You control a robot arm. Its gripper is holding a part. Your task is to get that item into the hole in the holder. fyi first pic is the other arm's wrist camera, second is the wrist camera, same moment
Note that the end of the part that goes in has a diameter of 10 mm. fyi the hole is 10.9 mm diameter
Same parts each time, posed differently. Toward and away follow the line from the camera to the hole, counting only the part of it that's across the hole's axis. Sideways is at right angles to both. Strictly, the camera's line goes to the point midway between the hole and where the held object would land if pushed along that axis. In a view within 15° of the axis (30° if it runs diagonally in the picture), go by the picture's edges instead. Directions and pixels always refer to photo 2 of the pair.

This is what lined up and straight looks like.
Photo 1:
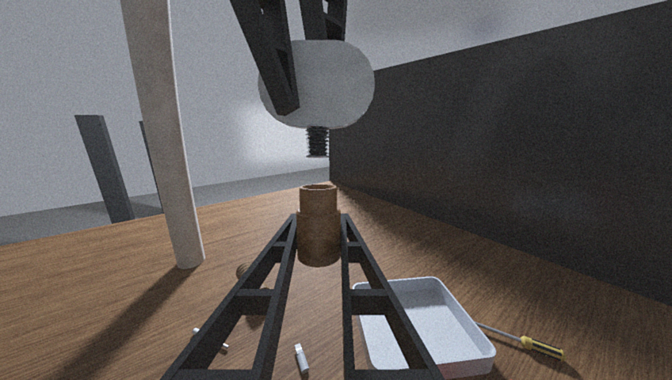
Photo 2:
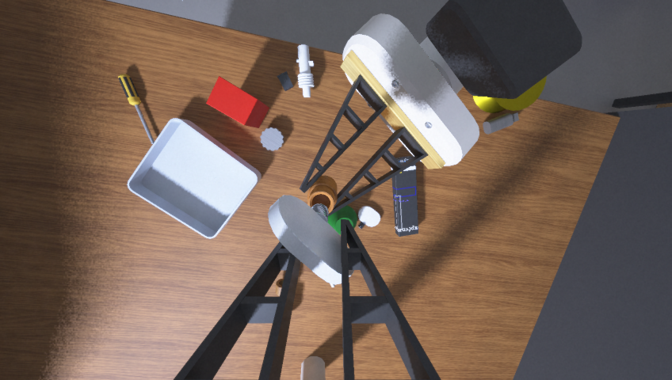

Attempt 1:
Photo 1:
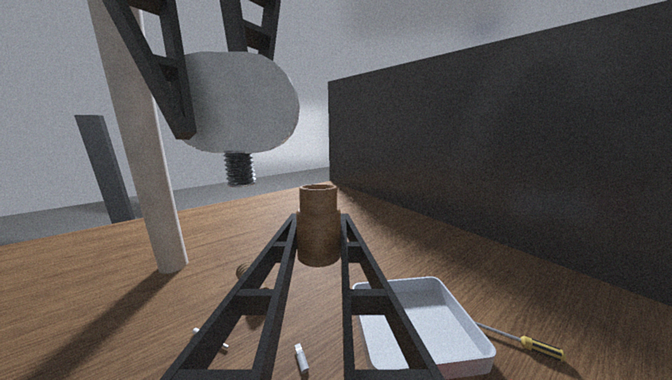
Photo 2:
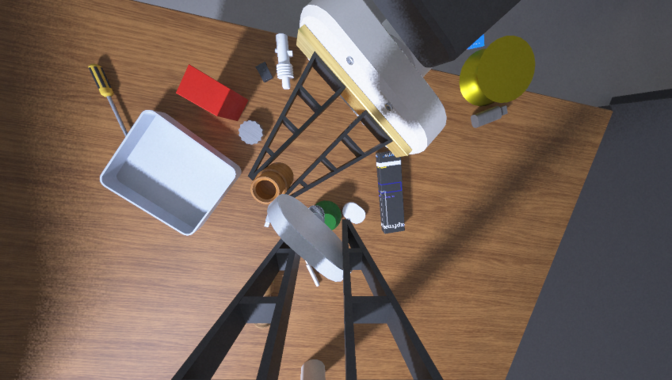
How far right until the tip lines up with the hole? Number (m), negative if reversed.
-0.0287

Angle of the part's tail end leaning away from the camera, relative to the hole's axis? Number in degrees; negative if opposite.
-5

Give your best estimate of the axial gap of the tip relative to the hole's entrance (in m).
0.0026 m

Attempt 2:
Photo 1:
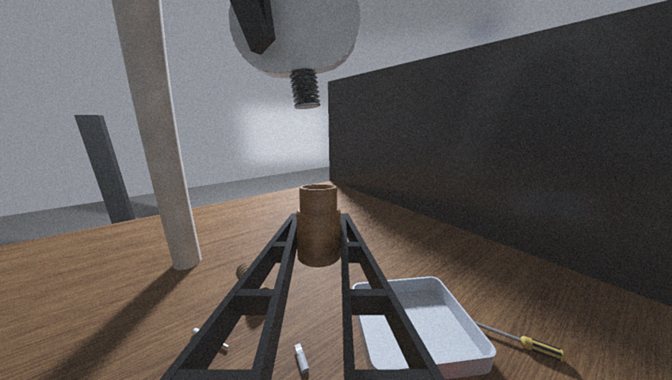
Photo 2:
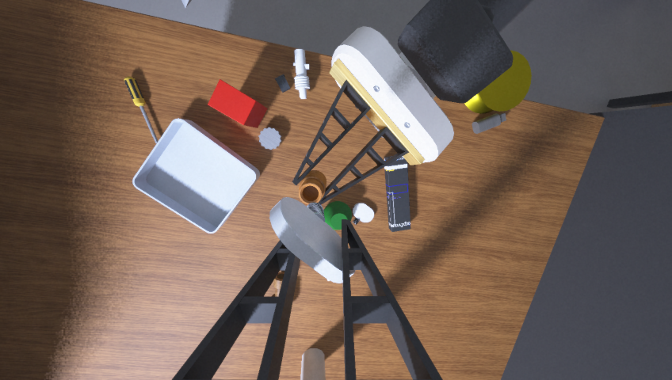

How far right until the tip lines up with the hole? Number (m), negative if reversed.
-0.0050

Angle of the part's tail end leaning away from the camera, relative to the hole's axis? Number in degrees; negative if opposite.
+1

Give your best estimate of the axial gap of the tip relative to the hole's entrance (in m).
0.0303 m

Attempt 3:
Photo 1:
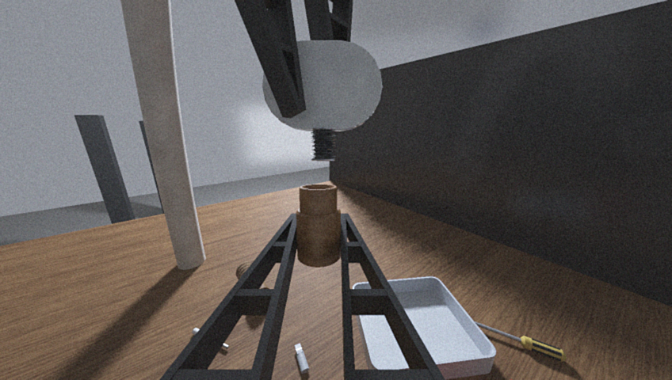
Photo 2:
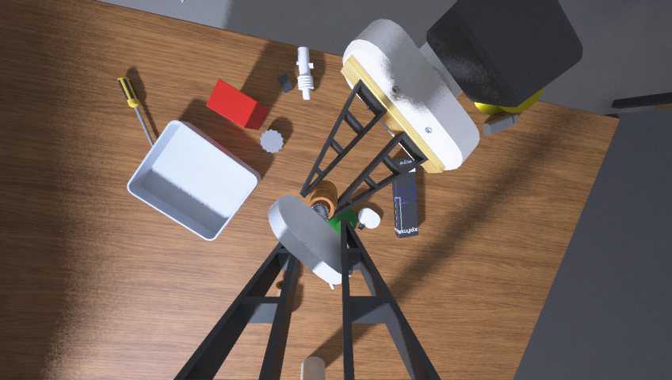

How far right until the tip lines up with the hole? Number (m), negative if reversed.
+0.0007

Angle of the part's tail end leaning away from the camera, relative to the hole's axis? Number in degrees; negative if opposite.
0

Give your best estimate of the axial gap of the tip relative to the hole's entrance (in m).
0.0108 m

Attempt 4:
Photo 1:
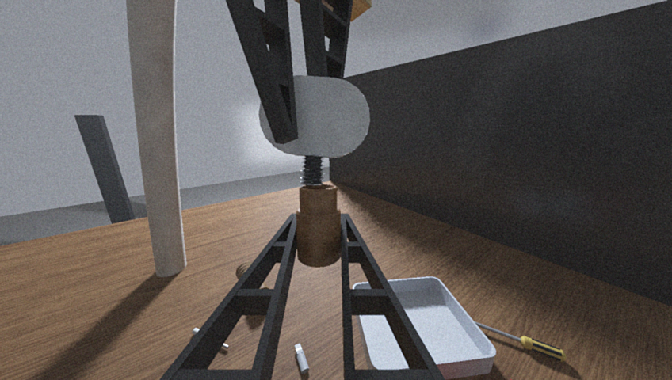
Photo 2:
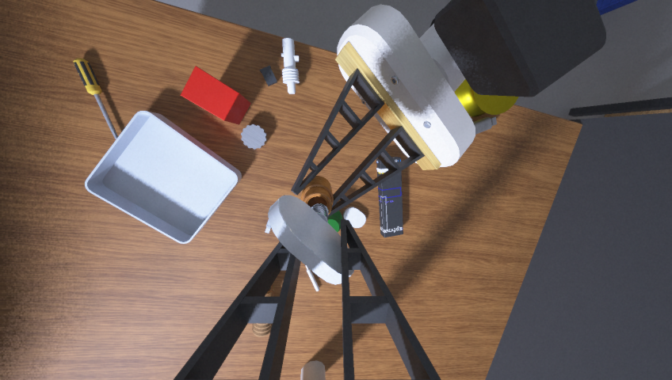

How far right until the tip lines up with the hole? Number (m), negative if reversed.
-0.0011

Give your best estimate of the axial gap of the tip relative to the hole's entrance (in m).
0.0008 m

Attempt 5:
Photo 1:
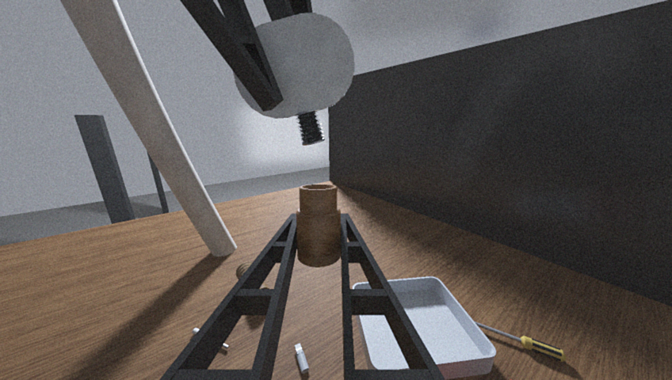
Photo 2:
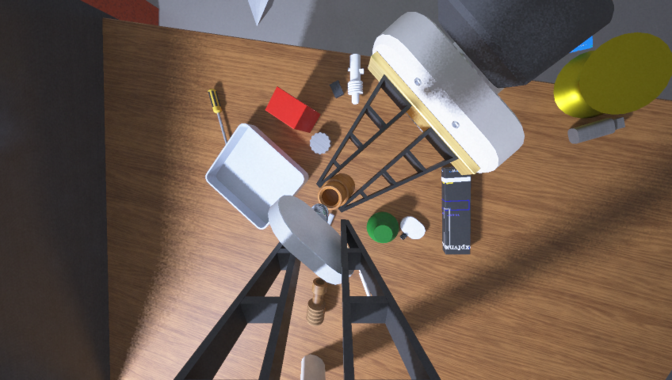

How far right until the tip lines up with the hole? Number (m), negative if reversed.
-0.0001

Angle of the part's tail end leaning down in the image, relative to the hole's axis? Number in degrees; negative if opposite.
+2

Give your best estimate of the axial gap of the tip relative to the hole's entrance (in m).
0.0178 m
